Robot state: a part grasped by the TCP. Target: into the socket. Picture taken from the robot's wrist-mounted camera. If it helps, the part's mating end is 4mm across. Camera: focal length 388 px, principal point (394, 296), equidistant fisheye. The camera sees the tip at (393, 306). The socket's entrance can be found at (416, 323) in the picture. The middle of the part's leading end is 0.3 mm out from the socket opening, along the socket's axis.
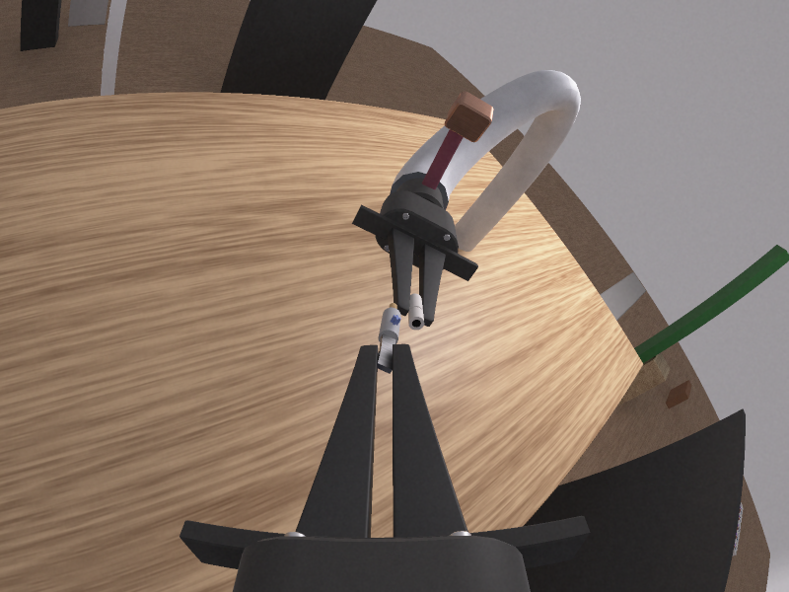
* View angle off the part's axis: 29°
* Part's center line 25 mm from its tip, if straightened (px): (392, 333)
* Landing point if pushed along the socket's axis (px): (393, 305)
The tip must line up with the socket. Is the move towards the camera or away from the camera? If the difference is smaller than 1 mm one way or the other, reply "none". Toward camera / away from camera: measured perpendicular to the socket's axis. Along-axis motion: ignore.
Away
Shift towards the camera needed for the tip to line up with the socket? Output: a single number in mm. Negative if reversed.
-10.4
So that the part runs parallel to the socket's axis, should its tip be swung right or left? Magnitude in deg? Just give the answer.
3° left
